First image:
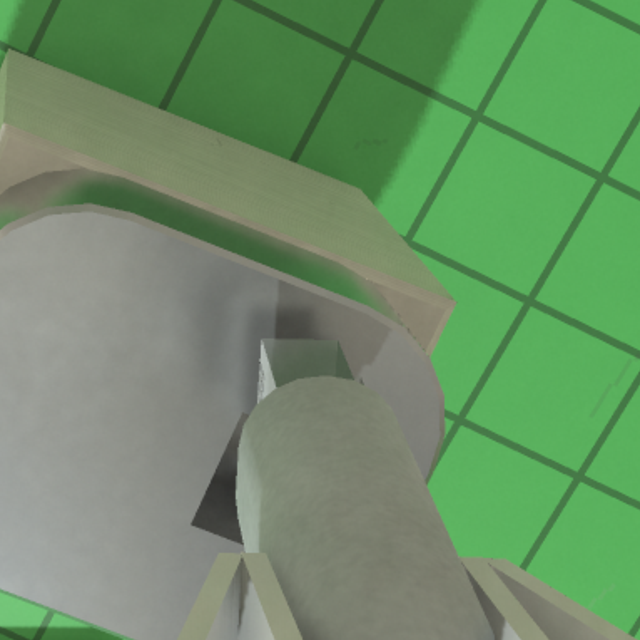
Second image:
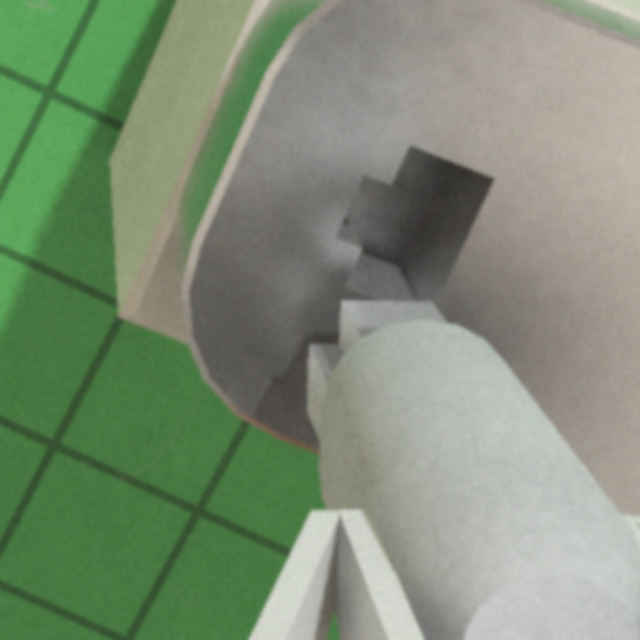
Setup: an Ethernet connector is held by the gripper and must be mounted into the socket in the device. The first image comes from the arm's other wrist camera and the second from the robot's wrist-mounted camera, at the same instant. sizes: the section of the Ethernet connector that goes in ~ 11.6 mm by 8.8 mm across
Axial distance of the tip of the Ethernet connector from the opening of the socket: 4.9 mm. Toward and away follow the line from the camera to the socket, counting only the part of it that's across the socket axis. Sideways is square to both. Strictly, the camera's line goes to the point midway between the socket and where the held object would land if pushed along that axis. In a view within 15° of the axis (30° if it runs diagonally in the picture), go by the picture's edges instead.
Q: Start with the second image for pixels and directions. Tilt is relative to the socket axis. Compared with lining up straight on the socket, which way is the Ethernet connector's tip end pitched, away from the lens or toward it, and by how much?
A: Away from the lens, 3°

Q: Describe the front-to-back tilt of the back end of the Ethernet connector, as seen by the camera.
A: Leaning toward the camera
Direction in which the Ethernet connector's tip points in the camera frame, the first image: [0.05, -0.34, 0.94]
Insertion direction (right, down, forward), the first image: [0.03, -0.27, 0.96]
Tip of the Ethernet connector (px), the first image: (295,400)
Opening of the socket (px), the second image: (419,233)
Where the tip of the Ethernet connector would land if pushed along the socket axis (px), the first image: (287,383)

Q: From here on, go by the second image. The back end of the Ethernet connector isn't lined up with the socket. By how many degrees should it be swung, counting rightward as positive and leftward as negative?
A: -2°

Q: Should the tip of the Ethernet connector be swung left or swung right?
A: It should be swung right.

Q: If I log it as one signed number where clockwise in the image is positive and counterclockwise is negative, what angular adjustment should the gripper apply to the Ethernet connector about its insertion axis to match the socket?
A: 21°
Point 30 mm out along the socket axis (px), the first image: (296,623)

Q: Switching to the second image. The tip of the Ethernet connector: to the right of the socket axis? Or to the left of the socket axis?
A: Left

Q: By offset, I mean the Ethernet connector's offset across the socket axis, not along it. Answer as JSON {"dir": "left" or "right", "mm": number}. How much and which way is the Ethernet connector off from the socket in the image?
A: {"dir": "left", "mm": 6.8}
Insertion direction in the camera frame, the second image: [0.03, -0.27, 0.96]
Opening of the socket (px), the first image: (250,482)

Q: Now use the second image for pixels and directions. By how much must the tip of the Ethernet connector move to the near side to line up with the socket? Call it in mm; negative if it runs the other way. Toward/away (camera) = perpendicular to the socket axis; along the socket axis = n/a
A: 7.4

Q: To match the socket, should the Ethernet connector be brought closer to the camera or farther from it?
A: Closer
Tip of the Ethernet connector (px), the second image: (382,376)
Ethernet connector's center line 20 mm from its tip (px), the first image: (326,496)
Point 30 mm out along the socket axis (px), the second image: (491,367)
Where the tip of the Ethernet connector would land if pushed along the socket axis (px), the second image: (373,354)

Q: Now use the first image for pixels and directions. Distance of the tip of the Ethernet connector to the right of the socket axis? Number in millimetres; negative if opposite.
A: 6.3

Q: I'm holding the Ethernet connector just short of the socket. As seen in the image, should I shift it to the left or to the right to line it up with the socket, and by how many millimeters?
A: To the left, 6.3 mm
